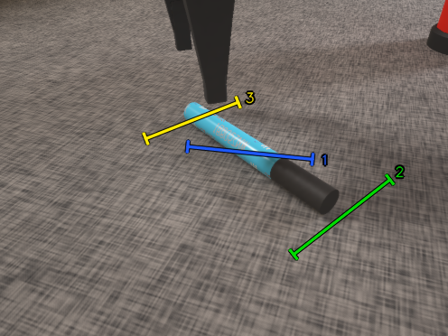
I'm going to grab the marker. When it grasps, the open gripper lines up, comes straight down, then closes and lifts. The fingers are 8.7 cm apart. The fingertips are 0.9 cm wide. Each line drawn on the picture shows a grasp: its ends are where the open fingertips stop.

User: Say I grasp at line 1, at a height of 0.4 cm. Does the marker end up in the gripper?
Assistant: Yes.
